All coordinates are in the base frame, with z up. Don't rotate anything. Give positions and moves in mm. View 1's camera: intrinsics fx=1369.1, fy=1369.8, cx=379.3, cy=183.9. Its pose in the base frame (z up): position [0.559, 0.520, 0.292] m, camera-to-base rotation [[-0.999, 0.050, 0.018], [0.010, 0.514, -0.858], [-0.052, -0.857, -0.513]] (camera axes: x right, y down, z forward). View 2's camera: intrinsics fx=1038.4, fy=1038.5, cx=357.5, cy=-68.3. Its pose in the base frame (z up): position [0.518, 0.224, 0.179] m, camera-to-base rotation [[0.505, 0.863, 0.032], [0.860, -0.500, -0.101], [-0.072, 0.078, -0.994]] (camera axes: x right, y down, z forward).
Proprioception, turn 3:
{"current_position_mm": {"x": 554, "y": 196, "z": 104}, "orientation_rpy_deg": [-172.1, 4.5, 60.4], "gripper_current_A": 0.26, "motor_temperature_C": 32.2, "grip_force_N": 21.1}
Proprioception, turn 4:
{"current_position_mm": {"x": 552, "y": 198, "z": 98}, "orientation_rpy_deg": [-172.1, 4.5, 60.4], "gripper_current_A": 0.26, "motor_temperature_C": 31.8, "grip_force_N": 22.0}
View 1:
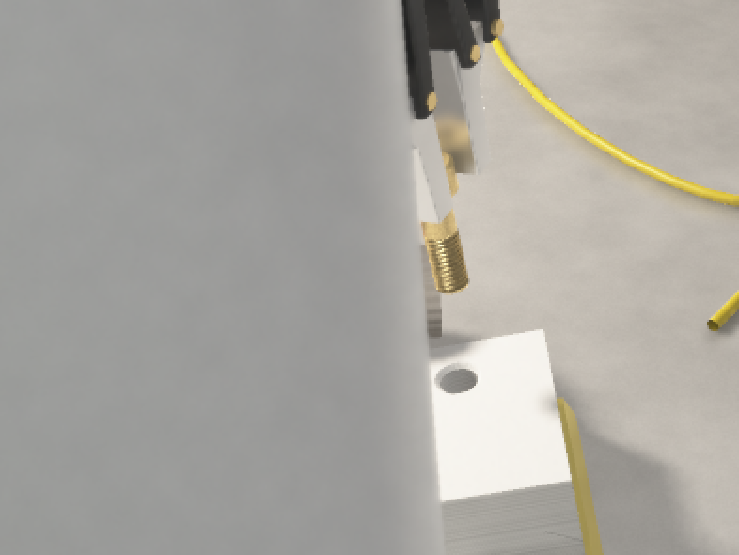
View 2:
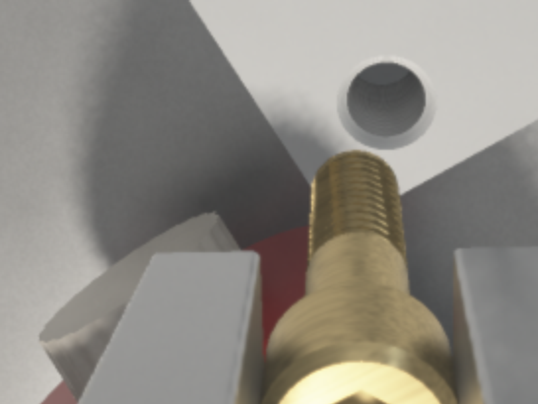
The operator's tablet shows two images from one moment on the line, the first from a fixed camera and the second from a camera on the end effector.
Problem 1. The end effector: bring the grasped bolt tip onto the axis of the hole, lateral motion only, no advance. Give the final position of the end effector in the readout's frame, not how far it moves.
{"x": 556, "y": 201, "z": 97}
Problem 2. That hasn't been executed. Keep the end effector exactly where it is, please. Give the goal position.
{"x": 552, "y": 198, "z": 98}
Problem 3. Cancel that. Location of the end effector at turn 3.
{"x": 554, "y": 196, "z": 104}
